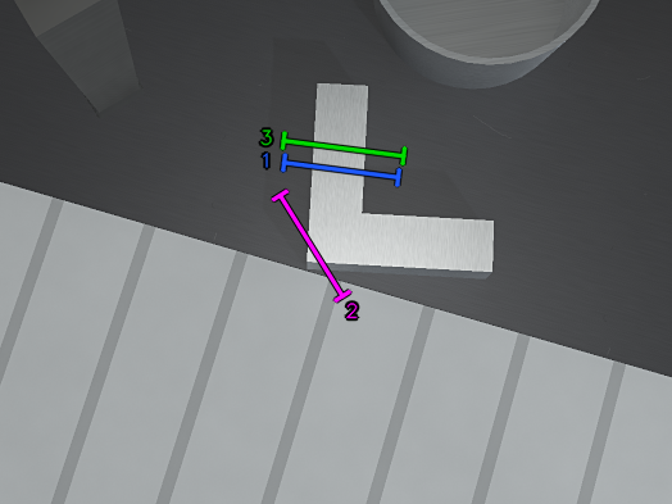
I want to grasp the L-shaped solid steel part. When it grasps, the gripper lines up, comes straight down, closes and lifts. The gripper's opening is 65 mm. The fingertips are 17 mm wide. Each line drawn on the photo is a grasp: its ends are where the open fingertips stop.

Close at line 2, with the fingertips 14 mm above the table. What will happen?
It slips out as the fingers close.
